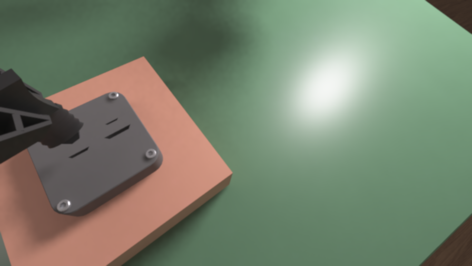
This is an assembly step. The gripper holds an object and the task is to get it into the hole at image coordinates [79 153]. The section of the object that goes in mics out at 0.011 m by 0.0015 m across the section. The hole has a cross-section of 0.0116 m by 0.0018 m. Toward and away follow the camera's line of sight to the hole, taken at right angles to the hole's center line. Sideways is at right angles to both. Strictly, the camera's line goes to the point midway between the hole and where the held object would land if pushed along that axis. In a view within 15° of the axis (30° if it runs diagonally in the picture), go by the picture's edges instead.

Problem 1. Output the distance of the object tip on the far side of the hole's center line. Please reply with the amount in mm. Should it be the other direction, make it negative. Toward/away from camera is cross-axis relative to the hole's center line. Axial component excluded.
-1.2
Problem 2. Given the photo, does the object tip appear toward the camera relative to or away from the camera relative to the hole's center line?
Toward
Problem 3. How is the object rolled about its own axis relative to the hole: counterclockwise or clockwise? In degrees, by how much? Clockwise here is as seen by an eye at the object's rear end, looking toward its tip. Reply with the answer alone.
Counterclockwise, 12.5 degrees
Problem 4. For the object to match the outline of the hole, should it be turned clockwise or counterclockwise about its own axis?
Clockwise
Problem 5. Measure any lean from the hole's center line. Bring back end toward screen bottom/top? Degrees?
Toward screen top, 1.8°
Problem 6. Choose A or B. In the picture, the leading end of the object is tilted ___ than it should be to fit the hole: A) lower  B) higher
B
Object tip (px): [75, 140]
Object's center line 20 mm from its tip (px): [48, 123]
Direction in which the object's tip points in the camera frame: [-0.09, 0.41, 0.91]
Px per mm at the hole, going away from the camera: 1.6
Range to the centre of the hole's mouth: 15.0 cm
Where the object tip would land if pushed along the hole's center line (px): [86, 148]
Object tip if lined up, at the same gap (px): [67, 145]
